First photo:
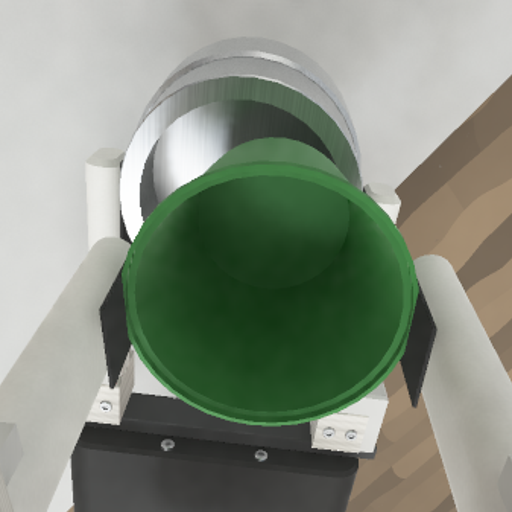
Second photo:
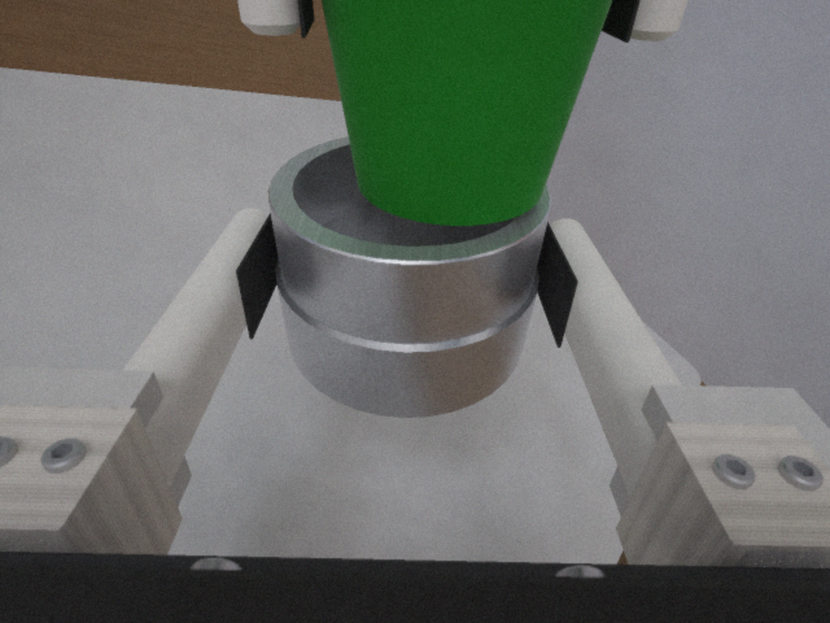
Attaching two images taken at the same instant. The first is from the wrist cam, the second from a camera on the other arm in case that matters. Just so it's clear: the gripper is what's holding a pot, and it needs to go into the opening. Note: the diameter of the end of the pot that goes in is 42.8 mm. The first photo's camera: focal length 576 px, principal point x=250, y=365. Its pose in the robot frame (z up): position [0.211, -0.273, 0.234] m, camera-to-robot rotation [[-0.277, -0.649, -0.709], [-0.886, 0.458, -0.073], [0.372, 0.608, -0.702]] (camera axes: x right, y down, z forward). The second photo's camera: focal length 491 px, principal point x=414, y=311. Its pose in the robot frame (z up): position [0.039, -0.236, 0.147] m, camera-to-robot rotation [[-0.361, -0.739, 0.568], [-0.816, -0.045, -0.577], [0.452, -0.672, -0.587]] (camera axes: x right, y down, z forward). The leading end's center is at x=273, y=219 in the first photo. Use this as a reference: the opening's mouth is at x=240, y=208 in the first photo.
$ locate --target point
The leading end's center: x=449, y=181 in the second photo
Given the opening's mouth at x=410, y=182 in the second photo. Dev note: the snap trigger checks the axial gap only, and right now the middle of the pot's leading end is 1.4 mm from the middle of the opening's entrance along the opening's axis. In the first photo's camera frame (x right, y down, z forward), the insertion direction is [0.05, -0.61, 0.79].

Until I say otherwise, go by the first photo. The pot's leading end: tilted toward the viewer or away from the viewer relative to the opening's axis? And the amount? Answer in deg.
Away, 2 degrees
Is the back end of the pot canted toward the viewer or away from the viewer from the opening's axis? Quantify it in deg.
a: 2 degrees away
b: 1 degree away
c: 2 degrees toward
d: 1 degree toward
c
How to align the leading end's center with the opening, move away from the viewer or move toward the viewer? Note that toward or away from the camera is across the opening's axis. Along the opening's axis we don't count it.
Toward
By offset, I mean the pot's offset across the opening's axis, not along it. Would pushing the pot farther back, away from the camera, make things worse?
Yes
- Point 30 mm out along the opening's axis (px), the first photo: x=232, y=260
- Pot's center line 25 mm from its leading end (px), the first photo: x=270, y=259
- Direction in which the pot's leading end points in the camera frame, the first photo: [0.05, -0.58, 0.81]
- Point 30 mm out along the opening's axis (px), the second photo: x=414, y=42
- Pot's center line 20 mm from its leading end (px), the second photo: x=456, y=90
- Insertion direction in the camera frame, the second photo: [-0.03, 0.76, 0.65]
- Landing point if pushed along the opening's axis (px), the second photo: x=449, y=186
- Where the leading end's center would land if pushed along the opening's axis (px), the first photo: x=273, y=217
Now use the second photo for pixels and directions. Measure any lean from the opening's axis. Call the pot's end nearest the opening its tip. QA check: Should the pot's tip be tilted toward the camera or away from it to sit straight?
The tip should be tilted 2° away from the camera.
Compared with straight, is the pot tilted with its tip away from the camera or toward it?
It's tilted with its tip toward the camera.
